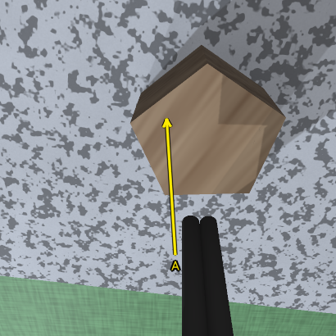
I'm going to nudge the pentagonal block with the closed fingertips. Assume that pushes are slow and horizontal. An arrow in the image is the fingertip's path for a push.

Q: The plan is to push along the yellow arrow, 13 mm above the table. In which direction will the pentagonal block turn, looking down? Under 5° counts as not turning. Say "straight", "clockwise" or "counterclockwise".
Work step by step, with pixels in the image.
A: The push goes from [175, 254] to [166, 119].
In the image, it goes mostly up.
The center of mass is at [204, 124].
The push's line passes left of the center of mass.
Pushing up, left of the center of mass, turns it clockwise.
Answer: clockwise
